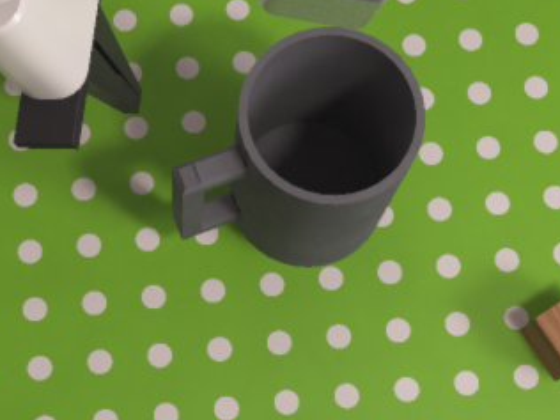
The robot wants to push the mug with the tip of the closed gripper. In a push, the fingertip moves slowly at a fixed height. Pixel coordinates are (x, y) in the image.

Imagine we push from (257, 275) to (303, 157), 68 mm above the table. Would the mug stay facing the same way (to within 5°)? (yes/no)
yes

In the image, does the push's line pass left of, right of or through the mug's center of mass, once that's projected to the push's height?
Through it

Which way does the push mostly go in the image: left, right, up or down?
up
